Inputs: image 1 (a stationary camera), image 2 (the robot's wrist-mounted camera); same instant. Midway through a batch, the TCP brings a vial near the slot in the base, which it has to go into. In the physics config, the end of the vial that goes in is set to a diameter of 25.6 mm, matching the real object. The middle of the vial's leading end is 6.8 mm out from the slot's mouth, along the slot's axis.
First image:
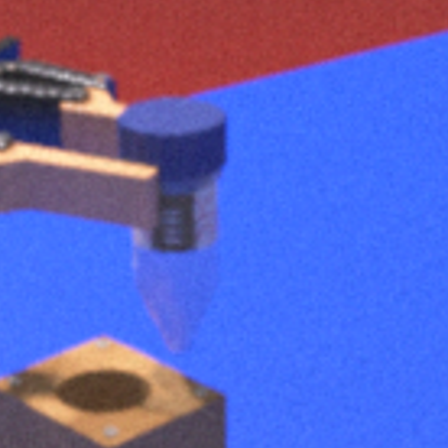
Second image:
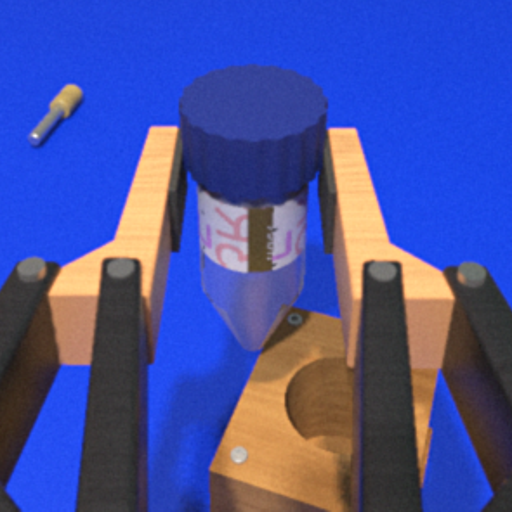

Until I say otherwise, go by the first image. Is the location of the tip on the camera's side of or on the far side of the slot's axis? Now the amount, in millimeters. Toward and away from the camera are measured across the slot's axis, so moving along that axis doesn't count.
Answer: far side, 13 mm
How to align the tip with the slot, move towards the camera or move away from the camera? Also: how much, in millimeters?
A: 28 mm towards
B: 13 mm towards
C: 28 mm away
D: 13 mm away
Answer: B
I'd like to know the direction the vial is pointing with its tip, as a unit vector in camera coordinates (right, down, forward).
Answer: [0.05, 0.92, 0.38]
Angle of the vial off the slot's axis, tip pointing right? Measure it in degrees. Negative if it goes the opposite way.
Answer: 0
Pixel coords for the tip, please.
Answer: [179, 348]
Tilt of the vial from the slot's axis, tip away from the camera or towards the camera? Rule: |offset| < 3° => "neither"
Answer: neither
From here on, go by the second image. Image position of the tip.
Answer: [252, 341]
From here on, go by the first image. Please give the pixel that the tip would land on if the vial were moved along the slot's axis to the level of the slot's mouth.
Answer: [180, 368]
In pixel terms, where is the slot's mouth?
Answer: [104, 390]
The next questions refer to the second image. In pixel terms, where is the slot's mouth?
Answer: [341, 402]
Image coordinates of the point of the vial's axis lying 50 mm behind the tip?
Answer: [252, 192]
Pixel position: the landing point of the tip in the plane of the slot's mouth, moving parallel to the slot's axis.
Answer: [252, 359]
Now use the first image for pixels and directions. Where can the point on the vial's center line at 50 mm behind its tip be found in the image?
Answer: [174, 195]
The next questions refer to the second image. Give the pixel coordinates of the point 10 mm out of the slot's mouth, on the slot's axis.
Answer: [344, 375]
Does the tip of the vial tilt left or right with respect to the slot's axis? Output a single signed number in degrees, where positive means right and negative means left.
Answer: 0
